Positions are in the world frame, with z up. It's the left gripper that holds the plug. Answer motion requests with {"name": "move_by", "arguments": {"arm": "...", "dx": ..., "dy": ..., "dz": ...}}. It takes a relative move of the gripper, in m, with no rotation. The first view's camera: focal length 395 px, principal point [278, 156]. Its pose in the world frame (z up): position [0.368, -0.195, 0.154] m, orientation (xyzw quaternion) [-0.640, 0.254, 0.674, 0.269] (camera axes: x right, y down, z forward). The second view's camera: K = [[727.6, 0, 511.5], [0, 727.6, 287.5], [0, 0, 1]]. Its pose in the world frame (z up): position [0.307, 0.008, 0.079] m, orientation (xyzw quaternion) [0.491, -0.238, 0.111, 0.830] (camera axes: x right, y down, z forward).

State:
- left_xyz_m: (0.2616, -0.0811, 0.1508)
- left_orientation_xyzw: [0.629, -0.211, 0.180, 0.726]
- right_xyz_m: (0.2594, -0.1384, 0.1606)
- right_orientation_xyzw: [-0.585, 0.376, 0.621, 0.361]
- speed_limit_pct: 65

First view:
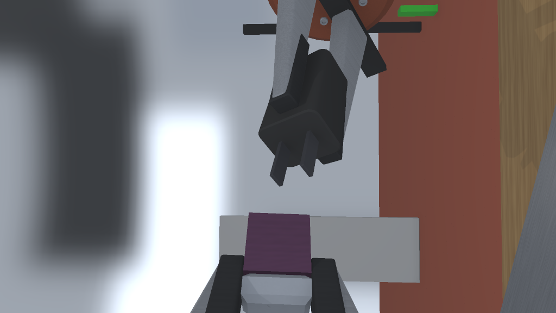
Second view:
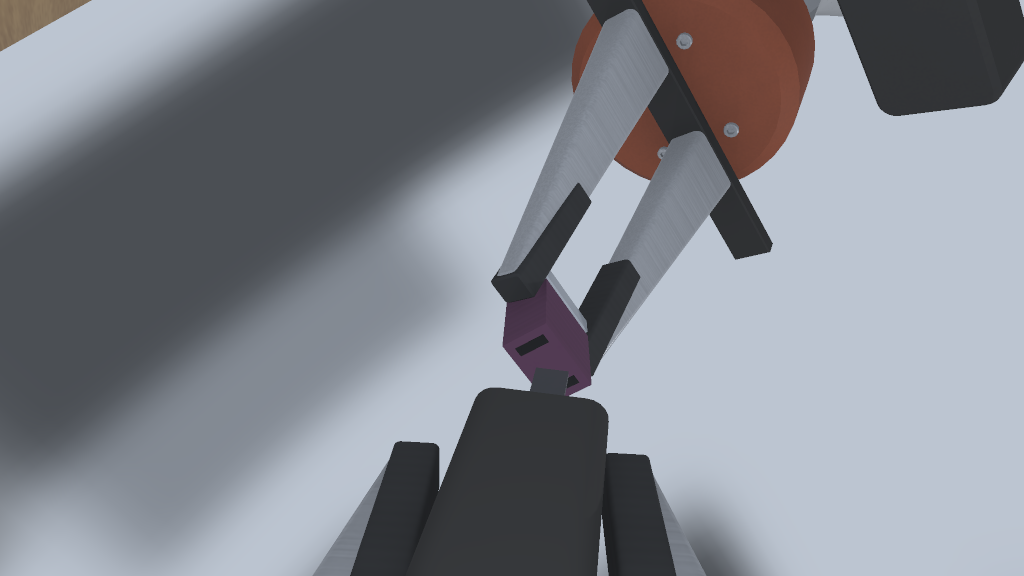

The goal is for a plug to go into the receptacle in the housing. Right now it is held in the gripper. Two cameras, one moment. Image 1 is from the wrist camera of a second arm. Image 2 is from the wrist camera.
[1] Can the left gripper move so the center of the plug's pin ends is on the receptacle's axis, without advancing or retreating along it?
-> {"name": "move_by", "arguments": {"arm": "left", "dx": -0.0027, "dy": 0.0000, "dz": 0.0037}}
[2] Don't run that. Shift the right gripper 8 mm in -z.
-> {"name": "move_by", "arguments": {"arm": "right", "dx": 0.0000, "dy": 0.0000, "dz": -0.0080}}
